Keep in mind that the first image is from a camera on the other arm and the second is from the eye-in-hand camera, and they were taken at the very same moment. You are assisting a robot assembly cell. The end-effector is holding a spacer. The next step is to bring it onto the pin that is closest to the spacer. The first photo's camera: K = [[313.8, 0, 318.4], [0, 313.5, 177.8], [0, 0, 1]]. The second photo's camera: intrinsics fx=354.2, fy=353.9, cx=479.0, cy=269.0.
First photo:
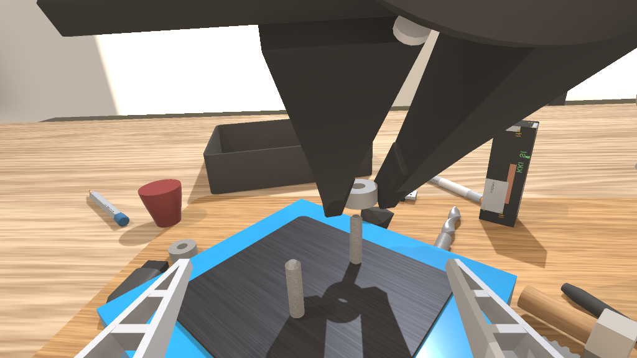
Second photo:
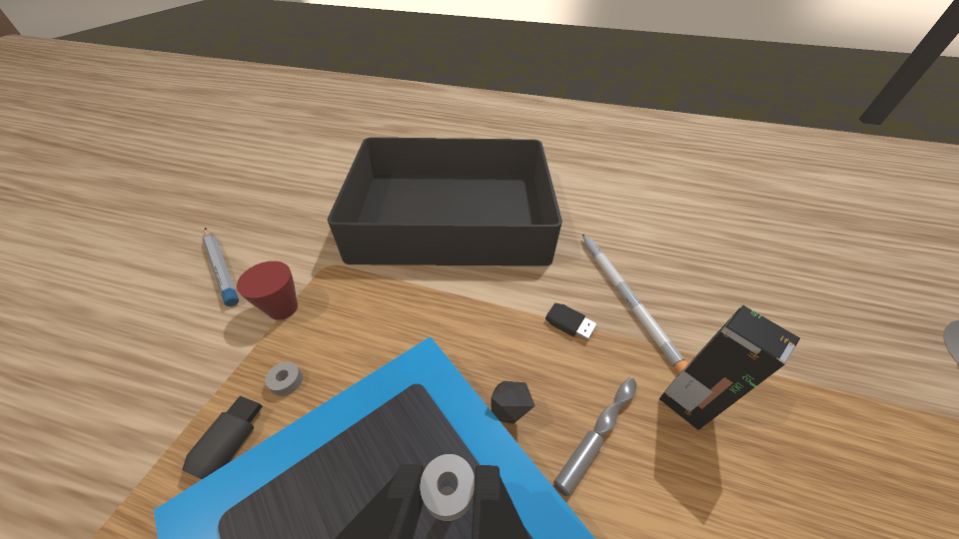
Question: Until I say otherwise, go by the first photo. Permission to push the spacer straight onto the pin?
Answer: Not yet. Shift the spacer 1.1 mm to the left. Then guide it straight on.
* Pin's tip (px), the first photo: [356, 216]
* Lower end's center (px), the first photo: [358, 201]
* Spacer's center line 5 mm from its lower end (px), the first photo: [358, 191]
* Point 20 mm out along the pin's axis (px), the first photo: [356, 178]
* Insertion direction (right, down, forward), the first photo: [0.04, 0.92, 0.39]
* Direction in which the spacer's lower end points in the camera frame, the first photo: [0.07, 0.93, 0.36]
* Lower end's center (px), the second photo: [449, 489]
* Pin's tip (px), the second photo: [446, 495]
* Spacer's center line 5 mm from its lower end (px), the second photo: [448, 485]
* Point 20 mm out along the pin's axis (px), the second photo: [443, 481]
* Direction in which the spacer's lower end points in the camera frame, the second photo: [0.01, 0.71, 0.70]
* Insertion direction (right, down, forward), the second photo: [-0.02, 0.68, 0.73]
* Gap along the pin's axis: 8.0 mm
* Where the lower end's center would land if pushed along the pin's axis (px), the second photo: [450, 494]
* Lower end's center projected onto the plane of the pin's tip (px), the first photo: [358, 215]
